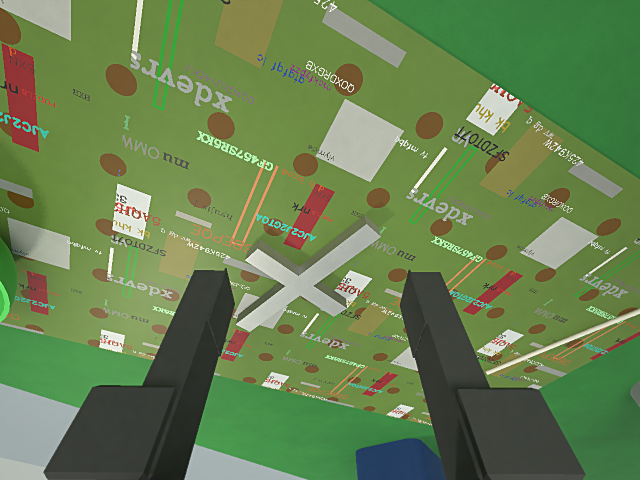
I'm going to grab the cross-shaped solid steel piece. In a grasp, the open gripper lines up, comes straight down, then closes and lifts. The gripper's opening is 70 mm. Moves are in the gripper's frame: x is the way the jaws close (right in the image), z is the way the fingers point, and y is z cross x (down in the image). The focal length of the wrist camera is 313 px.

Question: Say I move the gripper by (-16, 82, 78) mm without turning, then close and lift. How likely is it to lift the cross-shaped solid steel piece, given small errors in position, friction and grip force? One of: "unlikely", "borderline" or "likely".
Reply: borderline

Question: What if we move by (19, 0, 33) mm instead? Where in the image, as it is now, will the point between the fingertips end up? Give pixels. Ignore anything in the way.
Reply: (356, 237)

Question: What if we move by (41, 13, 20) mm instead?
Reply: (402, 277)

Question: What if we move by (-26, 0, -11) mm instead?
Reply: (247, 308)

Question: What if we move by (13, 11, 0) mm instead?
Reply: (349, 305)
